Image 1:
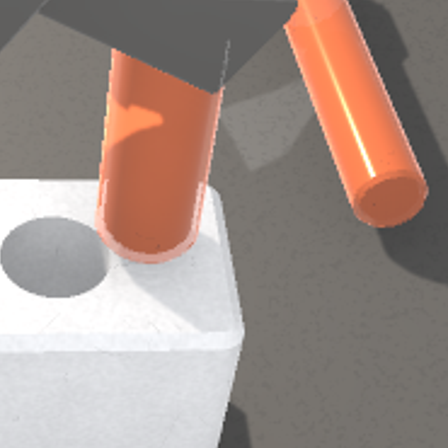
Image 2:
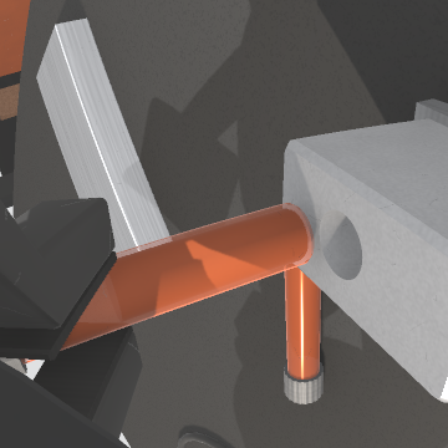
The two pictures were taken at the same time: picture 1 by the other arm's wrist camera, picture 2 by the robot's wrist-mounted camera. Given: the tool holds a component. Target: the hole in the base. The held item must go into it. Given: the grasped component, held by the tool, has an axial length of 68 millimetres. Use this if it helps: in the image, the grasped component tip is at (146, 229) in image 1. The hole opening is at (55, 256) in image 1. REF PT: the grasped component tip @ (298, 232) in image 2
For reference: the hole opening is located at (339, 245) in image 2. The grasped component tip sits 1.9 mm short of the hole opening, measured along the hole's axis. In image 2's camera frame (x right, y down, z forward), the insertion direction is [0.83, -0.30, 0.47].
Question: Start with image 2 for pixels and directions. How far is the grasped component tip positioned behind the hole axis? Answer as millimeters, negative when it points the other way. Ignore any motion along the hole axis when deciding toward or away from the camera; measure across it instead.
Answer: 10.4

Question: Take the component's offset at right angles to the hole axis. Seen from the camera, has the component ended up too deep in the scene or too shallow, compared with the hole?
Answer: Too deep

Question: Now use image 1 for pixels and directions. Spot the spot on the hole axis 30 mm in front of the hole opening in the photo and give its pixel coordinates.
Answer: (73, 62)

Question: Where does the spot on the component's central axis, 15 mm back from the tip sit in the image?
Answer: (159, 137)

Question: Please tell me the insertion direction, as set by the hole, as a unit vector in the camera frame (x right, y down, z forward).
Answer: [-0.14, 0.70, 0.70]

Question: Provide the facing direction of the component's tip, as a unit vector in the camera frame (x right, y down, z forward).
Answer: [-0.13, 0.71, 0.69]

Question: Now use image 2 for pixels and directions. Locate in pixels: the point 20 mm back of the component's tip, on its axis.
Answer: (205, 261)

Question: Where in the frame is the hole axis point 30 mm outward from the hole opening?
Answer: (184, 294)

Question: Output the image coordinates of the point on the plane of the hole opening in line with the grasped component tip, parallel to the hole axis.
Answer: (306, 230)

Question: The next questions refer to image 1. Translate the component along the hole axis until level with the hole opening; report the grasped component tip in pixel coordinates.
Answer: (144, 240)
